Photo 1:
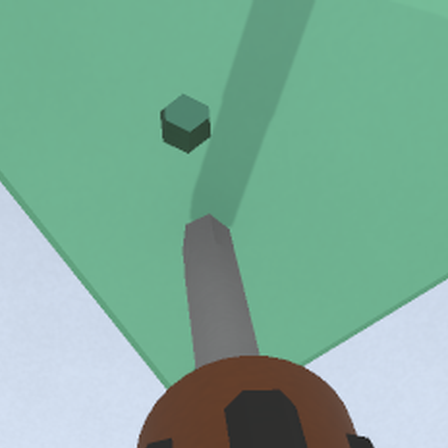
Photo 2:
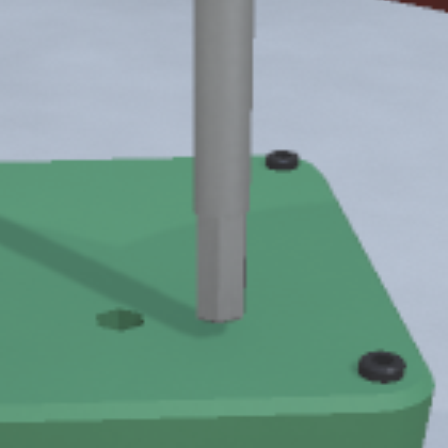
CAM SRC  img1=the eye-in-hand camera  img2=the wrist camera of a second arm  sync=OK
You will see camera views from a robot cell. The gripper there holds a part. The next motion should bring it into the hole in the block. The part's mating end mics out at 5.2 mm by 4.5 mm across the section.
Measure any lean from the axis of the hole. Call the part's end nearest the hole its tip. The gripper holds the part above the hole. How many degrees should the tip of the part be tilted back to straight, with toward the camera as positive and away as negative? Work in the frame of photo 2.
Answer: -6°

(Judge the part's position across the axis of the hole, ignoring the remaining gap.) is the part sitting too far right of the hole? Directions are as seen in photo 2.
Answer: yes

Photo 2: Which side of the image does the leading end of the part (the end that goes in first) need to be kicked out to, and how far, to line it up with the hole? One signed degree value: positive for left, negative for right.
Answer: 3°

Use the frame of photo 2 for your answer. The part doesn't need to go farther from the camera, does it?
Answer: Yes, it does.
